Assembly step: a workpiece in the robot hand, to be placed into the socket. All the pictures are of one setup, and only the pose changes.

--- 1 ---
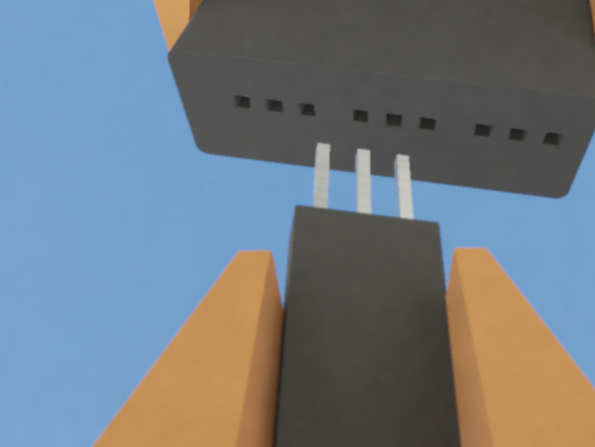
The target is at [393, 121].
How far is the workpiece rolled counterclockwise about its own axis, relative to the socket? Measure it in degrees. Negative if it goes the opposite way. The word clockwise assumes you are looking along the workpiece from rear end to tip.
-13
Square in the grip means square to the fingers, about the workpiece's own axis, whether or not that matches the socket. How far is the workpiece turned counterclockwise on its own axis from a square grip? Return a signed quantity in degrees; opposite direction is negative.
-13
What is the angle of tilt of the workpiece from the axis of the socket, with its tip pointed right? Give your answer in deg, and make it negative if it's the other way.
-11
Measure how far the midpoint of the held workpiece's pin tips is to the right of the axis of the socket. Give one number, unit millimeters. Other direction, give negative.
-3

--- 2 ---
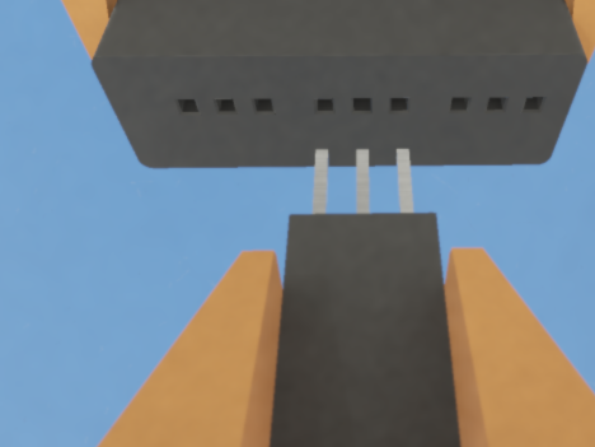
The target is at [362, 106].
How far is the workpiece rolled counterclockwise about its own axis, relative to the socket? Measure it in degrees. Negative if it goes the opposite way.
0
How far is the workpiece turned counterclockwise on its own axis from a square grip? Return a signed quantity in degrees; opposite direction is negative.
0
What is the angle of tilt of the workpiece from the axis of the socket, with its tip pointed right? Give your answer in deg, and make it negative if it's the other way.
0
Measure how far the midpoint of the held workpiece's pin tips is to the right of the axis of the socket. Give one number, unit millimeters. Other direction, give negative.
0

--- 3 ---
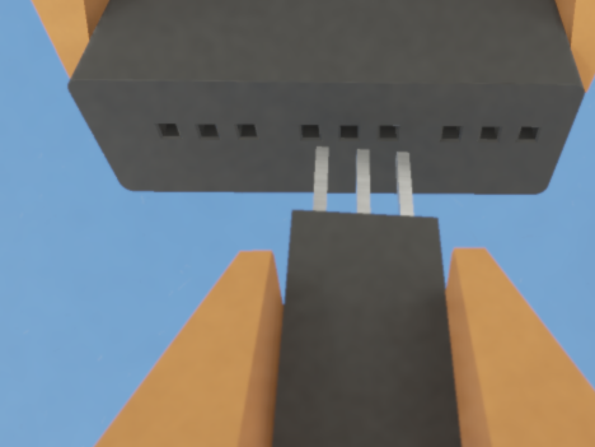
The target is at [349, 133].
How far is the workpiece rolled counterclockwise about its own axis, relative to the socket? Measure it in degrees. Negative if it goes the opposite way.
-6
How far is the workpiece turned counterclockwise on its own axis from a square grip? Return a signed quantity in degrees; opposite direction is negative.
-6
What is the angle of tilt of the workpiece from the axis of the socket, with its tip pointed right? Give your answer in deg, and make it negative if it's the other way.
-1
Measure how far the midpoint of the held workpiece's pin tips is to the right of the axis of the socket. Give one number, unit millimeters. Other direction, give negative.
2

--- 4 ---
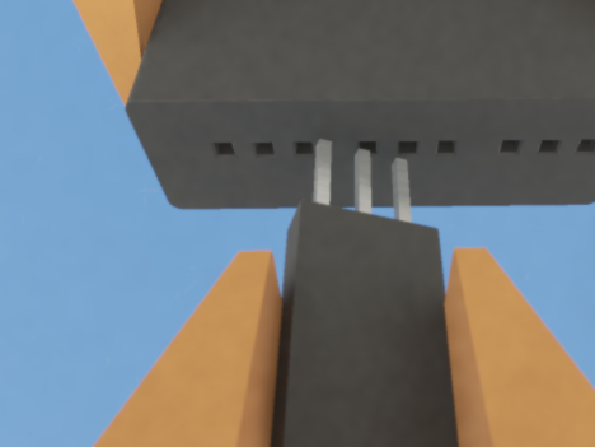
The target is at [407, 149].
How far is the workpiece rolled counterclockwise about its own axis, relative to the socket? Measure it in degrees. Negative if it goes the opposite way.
-21
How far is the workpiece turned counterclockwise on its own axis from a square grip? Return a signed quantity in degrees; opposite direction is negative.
-21
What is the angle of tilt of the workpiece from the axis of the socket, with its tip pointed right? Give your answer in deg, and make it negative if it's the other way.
0
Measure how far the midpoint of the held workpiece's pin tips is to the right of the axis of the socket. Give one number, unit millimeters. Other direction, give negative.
-6
